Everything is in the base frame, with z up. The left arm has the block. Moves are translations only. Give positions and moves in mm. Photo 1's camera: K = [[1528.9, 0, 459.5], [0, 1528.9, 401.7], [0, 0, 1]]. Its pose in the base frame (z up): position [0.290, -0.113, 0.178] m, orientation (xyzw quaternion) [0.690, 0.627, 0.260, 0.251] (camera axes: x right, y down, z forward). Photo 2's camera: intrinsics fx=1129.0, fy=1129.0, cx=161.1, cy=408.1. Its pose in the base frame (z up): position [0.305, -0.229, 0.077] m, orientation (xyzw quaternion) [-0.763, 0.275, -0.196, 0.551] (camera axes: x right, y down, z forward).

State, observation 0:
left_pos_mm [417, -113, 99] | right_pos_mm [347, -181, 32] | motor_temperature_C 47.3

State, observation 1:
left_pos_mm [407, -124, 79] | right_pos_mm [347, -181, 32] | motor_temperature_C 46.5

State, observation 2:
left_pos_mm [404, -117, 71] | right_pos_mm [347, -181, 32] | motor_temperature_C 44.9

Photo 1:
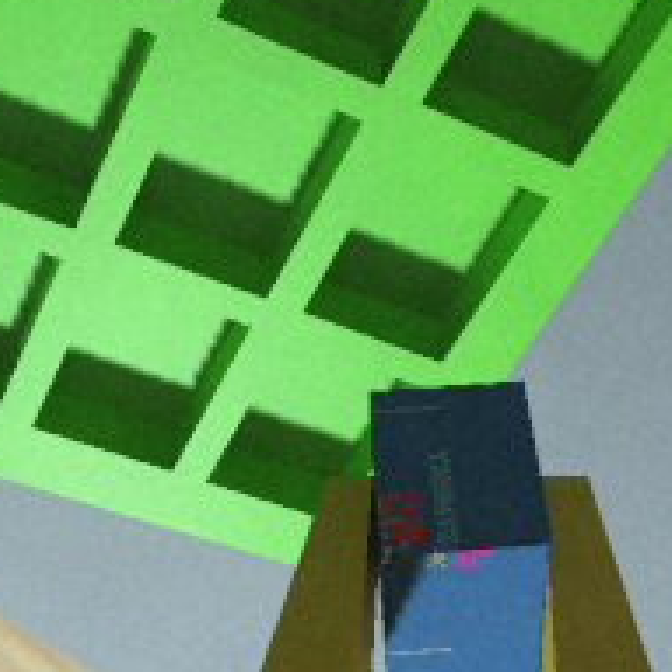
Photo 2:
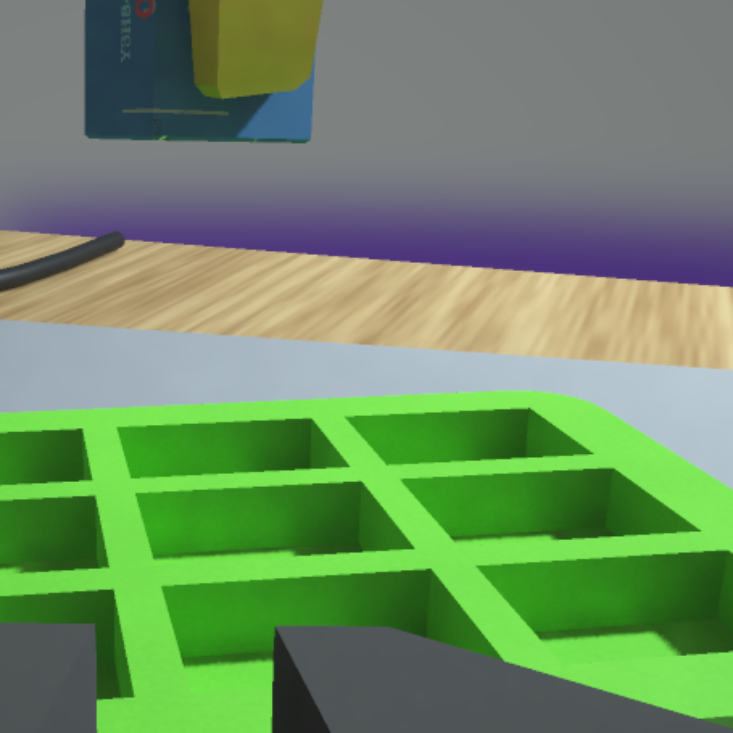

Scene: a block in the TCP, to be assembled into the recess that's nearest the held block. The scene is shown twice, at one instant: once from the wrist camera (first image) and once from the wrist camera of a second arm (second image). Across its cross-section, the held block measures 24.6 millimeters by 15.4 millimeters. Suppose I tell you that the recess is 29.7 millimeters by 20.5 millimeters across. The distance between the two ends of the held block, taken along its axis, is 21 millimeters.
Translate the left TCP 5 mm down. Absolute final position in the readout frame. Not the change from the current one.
[404, -117, 66]

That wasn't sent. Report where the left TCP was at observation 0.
[417, -113, 99]

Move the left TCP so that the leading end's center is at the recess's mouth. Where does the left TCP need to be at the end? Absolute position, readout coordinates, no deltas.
[408, -119, 29]
